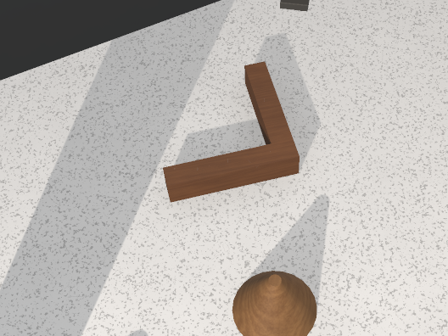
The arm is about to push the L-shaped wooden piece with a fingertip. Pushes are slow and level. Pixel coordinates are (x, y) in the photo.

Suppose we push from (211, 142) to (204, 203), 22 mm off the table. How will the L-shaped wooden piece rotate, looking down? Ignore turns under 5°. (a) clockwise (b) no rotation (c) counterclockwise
c
